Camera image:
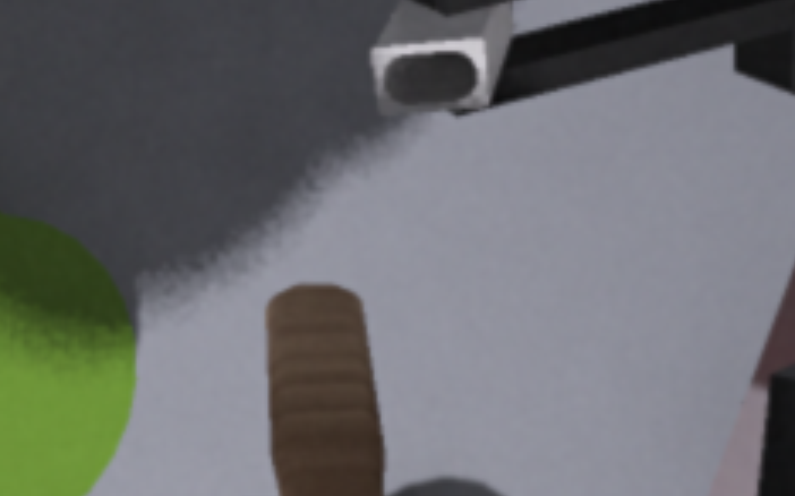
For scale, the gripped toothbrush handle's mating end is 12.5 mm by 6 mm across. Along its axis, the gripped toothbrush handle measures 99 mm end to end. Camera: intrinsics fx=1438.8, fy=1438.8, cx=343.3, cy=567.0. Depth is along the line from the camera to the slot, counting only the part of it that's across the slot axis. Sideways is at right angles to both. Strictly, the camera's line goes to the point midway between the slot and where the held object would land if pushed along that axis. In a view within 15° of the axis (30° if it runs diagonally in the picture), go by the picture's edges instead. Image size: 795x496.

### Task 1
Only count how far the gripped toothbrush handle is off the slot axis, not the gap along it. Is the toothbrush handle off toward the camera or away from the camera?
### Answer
away from the camera
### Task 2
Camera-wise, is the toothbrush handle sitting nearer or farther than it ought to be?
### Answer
farther
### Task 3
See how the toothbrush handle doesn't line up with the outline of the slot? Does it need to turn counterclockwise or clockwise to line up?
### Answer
counterclockwise
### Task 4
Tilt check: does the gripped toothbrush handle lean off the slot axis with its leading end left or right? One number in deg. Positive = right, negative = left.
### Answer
-14
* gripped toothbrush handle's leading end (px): (313, 296)
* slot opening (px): (430, 78)
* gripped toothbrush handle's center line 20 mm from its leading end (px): (320, 375)
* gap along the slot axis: 39 mm
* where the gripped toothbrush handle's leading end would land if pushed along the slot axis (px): (366, 184)
